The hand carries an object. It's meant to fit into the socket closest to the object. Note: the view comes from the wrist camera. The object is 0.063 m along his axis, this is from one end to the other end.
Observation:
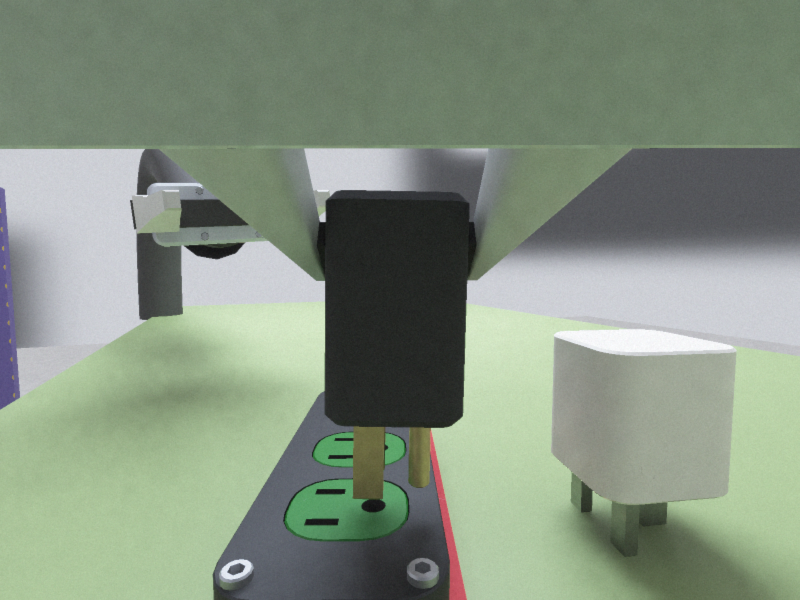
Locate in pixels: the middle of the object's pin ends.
[392, 483]

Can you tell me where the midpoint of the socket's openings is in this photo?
[348, 505]

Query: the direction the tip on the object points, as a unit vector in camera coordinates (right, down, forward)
[-0.02, 1.00, 0.08]

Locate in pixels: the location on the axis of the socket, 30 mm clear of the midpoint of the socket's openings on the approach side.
[346, 379]

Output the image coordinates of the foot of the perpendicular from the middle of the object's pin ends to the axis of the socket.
[348, 476]

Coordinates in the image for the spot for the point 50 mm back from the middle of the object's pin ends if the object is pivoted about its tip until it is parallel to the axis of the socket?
[391, 260]

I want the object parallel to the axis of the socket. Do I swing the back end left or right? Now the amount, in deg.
Left, 1°

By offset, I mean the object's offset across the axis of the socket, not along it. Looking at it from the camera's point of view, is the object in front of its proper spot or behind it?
front

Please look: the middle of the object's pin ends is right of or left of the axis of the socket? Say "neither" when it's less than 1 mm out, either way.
Right
